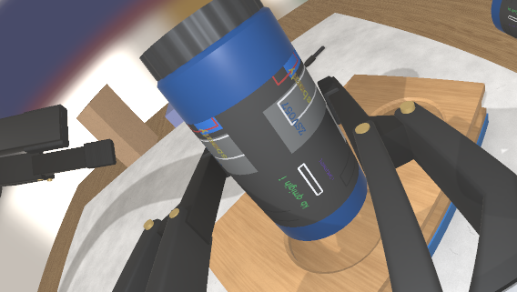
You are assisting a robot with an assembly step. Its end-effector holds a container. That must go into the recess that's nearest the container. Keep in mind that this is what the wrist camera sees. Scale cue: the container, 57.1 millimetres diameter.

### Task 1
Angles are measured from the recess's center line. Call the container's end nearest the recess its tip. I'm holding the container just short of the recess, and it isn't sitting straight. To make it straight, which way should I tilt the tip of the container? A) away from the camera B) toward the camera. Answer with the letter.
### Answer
A
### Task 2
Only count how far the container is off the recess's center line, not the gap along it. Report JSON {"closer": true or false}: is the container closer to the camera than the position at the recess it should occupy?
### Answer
{"closer": false}
